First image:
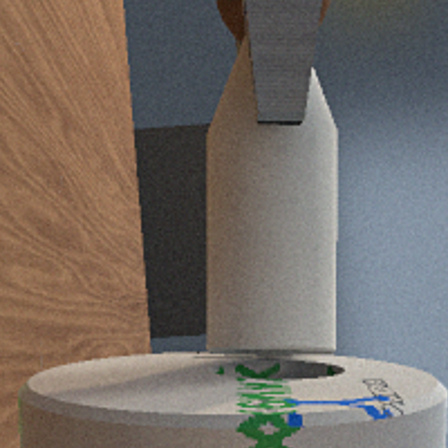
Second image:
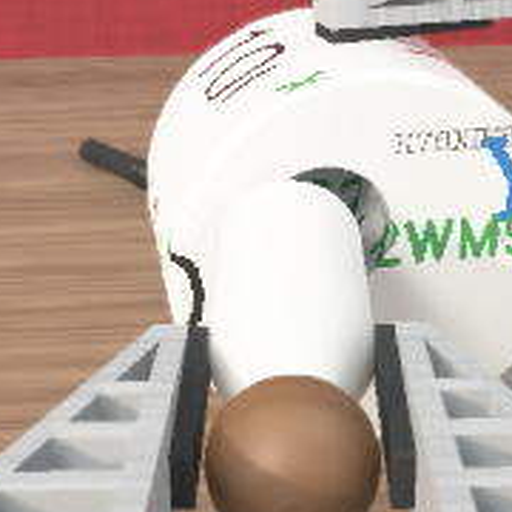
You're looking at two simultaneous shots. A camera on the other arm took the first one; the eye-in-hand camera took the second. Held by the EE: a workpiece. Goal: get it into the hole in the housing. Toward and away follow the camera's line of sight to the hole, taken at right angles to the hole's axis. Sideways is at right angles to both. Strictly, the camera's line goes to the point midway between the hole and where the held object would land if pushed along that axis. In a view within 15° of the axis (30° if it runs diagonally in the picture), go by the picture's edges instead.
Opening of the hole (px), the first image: x=277, y=369
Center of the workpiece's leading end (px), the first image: x=271, y=352
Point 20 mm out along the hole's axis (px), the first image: x=278, y=237
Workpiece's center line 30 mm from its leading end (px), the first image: x=272, y=162
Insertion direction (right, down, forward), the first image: [0.00, 0.98, 0.20]
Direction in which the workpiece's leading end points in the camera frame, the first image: [-0.01, 1.00, 0.02]
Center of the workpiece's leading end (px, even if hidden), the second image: x=290, y=245
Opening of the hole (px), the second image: x=323, y=233
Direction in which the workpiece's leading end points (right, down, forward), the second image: [-0.01, -0.38, 0.92]
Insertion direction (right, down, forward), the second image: [-0.18, -0.38, 0.91]
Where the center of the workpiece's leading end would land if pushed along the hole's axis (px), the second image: x=288, y=240
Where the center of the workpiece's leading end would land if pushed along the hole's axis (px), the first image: x=270, y=364
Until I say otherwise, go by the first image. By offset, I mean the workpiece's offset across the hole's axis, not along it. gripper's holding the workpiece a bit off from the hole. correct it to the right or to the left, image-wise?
to the right
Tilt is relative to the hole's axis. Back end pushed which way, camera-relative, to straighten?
Toward the camera.
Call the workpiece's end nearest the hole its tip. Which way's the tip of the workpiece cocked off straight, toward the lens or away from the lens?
Toward
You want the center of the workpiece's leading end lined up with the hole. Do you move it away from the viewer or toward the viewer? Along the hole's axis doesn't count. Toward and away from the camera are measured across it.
Toward
